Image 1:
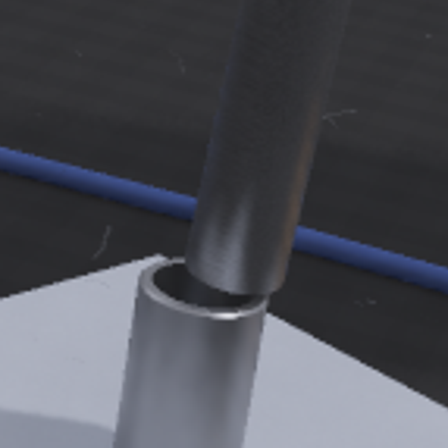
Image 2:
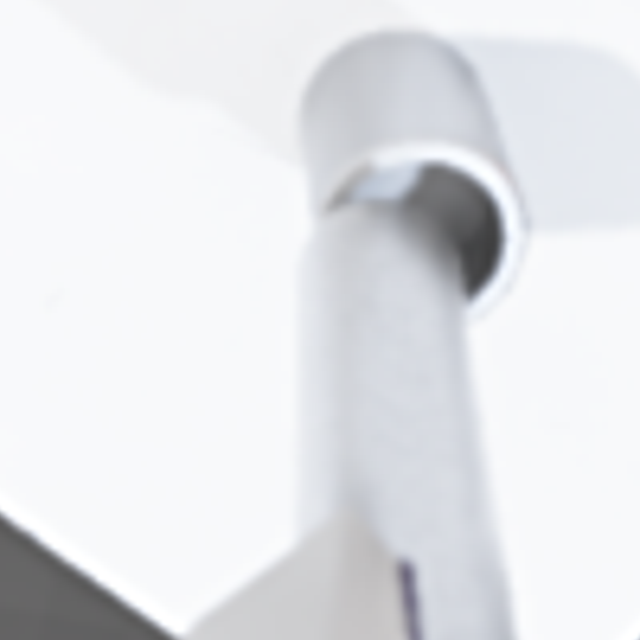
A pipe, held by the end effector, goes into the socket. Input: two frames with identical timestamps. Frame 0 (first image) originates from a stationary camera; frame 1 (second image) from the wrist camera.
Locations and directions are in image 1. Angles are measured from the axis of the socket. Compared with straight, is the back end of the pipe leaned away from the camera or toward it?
Toward the camera
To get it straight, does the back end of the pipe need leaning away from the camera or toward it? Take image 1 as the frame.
Away from the camera
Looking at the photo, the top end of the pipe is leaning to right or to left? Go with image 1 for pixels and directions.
right
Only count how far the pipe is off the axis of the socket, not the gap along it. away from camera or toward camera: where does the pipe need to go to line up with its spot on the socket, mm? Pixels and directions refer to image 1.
toward camera, 2.4 mm
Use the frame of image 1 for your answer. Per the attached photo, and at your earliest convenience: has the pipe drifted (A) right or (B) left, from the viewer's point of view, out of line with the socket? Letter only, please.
A
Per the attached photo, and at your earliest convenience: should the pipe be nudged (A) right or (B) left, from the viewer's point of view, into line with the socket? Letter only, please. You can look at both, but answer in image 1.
B
